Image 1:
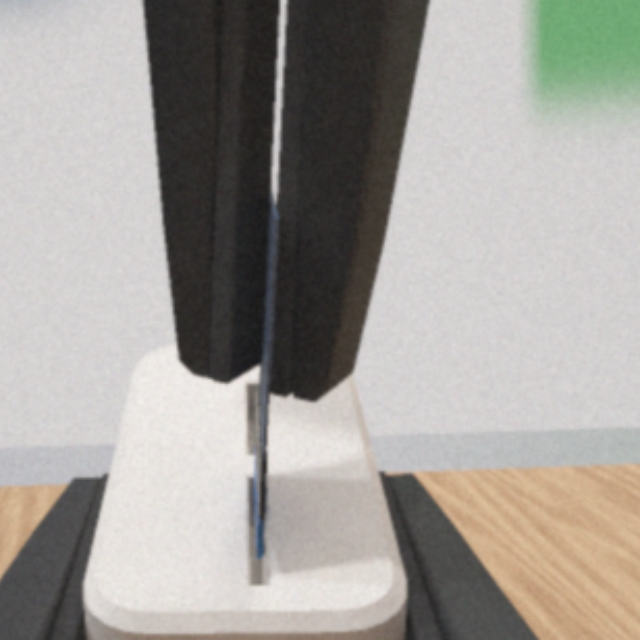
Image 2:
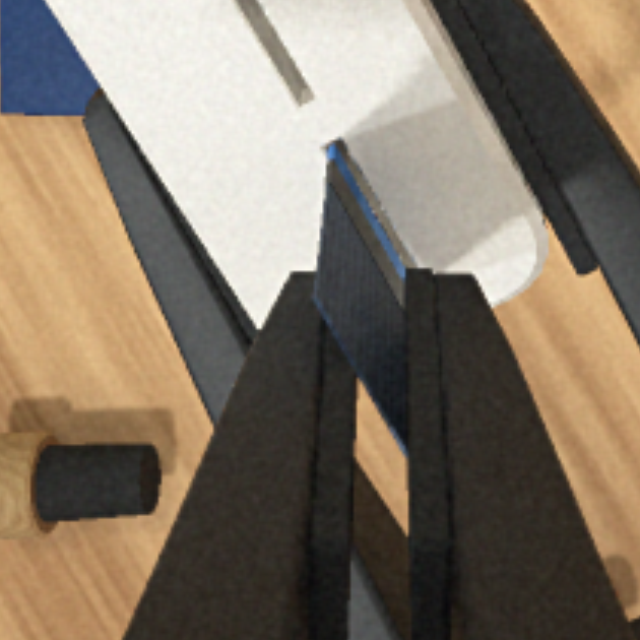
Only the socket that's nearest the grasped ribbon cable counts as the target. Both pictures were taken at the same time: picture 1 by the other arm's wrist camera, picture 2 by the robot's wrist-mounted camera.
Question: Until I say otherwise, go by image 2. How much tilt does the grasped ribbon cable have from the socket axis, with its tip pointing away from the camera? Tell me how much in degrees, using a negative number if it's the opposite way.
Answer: 6.6

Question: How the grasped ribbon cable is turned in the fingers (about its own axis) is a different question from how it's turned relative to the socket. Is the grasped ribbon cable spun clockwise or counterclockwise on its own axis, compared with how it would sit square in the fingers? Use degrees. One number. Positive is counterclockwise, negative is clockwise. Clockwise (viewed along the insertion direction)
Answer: 28.4

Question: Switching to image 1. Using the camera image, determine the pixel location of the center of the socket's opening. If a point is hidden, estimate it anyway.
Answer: (257, 524)

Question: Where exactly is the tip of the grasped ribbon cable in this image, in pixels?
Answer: (257, 513)

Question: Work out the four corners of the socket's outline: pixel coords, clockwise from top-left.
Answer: (248, 475), (264, 475), (269, 584), (250, 584)

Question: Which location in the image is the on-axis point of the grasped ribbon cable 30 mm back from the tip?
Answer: (271, 226)

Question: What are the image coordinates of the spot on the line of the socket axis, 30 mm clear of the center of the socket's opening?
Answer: (256, 246)

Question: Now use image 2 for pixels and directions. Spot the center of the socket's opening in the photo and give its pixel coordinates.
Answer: (378, 221)

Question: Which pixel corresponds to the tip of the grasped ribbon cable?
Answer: (375, 222)

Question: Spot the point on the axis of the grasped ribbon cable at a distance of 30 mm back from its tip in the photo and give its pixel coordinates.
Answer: (372, 379)

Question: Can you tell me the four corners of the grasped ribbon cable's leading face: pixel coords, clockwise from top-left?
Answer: (329, 147), (335, 144), (421, 296), (415, 299)

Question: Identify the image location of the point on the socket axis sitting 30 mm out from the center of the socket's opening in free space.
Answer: (377, 416)

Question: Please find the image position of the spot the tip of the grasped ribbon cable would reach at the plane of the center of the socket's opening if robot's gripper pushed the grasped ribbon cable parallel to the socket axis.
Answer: (375, 217)

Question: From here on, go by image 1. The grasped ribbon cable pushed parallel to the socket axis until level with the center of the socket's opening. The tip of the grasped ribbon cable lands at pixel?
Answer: (257, 521)

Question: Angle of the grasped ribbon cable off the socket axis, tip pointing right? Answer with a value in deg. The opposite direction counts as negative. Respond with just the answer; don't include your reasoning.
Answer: -2.8

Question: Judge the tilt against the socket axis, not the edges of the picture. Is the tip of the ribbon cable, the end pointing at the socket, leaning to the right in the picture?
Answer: No

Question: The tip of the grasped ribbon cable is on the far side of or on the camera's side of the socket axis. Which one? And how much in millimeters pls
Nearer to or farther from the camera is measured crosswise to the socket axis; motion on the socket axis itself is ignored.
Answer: Far side, 0.5 mm
